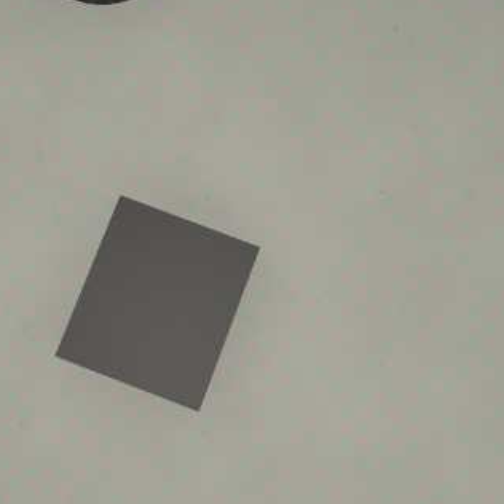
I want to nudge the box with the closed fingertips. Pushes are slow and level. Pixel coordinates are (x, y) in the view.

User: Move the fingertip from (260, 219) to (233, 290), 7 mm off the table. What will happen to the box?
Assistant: It slides, and turns clockwise by about 10° (seen from above).
